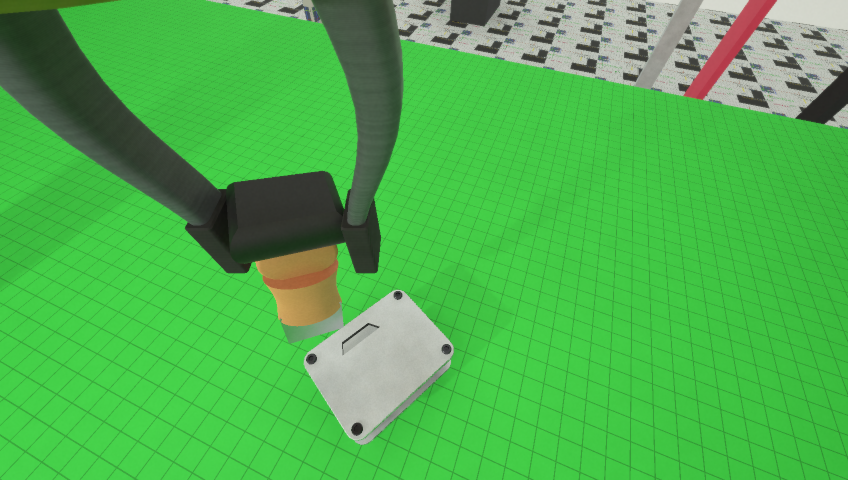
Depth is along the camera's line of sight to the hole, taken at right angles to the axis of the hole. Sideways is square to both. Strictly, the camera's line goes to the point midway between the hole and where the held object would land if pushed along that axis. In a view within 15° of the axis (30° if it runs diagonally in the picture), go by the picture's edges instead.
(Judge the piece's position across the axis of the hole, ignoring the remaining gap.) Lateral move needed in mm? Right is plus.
18.5 mm

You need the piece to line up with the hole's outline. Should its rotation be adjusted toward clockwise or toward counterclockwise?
It should be adjusted toward counterclockwise.

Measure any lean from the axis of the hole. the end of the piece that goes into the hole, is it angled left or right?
left

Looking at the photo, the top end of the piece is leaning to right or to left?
right
